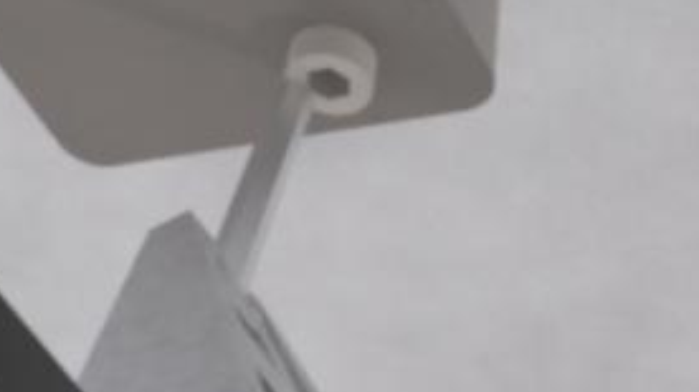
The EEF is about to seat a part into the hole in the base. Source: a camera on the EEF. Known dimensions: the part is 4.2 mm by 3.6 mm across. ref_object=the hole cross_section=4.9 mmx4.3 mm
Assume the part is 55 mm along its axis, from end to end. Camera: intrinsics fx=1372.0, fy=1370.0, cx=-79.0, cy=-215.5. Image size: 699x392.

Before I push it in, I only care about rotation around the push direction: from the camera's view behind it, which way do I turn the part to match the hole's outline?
Clockwise
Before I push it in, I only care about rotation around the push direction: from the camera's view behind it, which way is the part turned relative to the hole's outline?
Counterclockwise
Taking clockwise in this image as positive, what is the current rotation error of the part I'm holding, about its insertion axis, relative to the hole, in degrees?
-16.3°
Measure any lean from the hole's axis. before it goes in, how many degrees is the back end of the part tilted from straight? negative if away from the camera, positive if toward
+10.5°
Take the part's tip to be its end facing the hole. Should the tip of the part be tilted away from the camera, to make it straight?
No
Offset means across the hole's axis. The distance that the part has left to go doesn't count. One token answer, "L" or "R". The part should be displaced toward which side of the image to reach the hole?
R
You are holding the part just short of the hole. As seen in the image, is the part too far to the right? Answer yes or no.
No
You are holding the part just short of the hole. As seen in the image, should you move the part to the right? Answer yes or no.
Yes
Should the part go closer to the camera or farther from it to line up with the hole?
Closer
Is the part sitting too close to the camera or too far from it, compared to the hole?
Too far
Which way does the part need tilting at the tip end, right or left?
Left
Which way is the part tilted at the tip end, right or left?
Right
